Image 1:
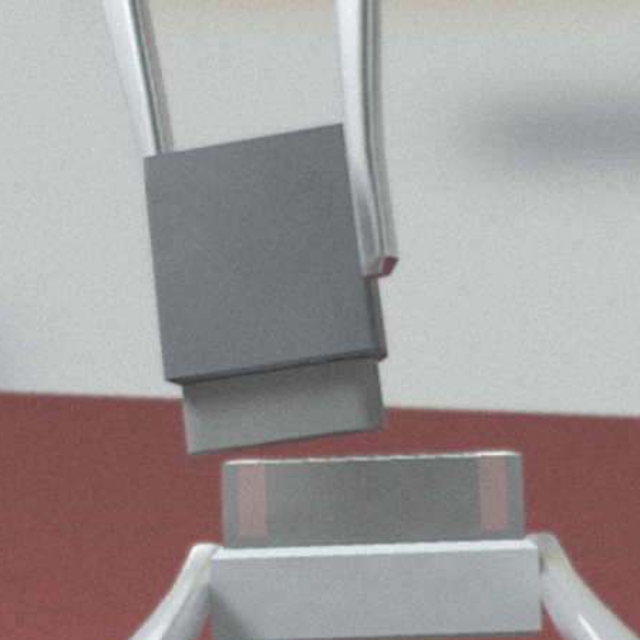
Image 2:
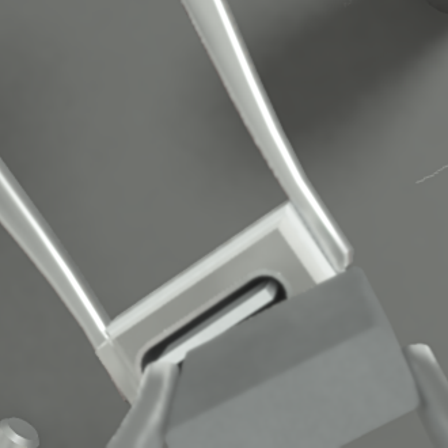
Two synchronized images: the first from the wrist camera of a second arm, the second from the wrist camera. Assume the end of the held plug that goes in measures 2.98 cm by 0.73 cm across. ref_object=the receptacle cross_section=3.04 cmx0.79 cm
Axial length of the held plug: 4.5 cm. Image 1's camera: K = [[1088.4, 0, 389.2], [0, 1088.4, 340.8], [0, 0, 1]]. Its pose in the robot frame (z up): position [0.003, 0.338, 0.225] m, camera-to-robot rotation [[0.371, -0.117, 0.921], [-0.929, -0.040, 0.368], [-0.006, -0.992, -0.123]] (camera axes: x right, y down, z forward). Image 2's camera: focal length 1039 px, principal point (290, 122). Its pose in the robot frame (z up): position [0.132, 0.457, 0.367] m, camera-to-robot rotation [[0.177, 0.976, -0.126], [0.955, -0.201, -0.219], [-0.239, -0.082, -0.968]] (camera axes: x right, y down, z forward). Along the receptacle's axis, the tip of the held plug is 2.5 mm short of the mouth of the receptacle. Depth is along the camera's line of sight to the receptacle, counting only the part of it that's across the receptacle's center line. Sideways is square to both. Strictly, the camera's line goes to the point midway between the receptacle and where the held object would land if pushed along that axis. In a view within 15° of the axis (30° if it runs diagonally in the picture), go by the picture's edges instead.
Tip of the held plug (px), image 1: (287, 442)
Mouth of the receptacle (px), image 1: (371, 457)
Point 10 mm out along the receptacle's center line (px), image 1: (369, 387)
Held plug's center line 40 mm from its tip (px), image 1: (256, 182)
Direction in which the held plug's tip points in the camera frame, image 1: [0.13, 0.98, -0.16]
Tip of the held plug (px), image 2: (286, 322)
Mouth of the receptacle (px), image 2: (213, 331)
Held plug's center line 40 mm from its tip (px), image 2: (291, 405)
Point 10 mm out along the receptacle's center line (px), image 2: (202, 348)
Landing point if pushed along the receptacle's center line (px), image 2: (288, 318)
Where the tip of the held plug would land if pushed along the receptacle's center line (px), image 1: (287, 459)

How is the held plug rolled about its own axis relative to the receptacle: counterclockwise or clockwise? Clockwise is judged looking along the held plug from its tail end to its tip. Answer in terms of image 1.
Clockwise

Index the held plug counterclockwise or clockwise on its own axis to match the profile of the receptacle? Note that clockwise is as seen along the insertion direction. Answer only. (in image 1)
Counterclockwise

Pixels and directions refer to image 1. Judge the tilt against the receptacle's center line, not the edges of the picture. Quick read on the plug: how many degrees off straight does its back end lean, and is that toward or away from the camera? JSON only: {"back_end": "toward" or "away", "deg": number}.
{"back_end": "away", "deg": 5}

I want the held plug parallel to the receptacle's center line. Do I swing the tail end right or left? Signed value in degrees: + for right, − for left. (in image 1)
+6

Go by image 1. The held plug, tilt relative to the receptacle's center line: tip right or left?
Right

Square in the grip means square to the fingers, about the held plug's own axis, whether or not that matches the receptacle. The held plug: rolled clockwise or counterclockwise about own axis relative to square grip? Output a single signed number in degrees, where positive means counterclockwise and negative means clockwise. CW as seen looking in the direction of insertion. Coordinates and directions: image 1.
+24

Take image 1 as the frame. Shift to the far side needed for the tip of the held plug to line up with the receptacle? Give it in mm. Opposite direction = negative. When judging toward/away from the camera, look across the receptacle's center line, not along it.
-6

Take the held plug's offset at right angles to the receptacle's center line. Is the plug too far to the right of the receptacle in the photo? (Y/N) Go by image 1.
N

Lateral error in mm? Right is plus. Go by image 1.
-12 mm
